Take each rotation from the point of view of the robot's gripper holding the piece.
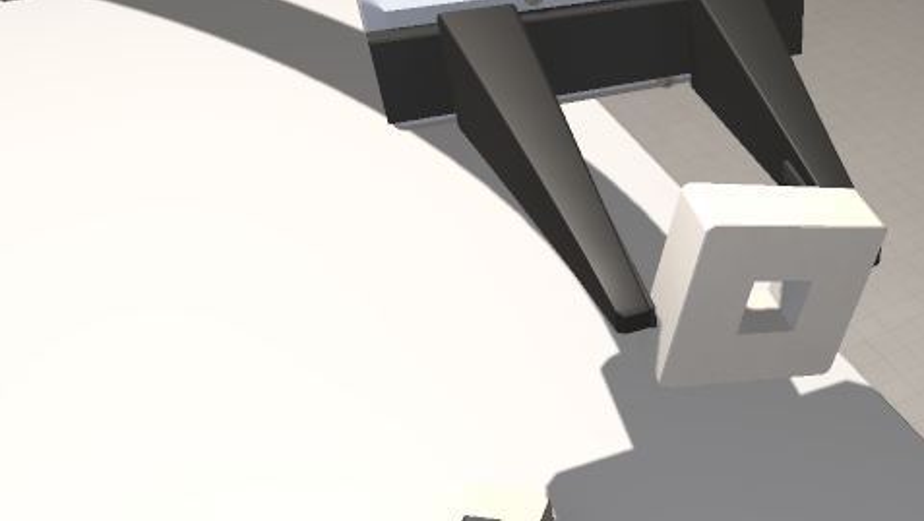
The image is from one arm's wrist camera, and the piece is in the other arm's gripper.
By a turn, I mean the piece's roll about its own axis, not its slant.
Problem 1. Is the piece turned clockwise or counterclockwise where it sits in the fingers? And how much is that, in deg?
17° counterclockwise
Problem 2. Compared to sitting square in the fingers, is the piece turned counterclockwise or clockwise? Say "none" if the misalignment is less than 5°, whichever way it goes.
Counterclockwise
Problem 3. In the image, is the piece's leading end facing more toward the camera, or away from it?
Toward
